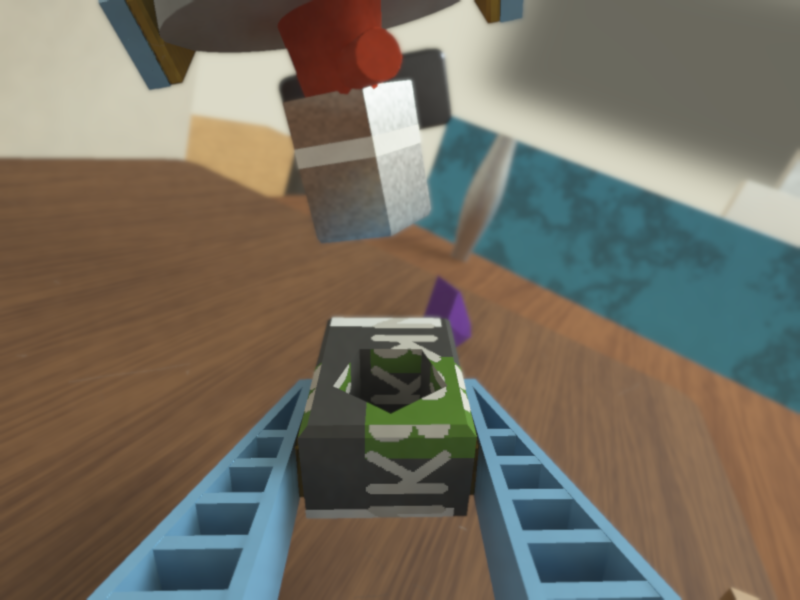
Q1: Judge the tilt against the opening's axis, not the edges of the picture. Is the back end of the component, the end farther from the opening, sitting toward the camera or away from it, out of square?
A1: Away from it

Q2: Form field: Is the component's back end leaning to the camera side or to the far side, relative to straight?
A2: The back end leans 4° to the far side.

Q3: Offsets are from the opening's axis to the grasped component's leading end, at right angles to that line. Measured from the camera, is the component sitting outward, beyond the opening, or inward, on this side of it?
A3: Outward

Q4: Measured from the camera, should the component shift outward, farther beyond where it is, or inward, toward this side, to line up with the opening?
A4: Inward

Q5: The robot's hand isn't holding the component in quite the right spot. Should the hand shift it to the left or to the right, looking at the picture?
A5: It should shift it to the right.

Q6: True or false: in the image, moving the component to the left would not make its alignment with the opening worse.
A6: False

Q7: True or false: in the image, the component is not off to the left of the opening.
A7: False

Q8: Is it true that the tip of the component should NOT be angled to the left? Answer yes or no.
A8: no

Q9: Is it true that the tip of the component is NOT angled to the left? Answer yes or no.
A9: yes

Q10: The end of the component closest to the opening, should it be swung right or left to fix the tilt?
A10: It should be swung left.
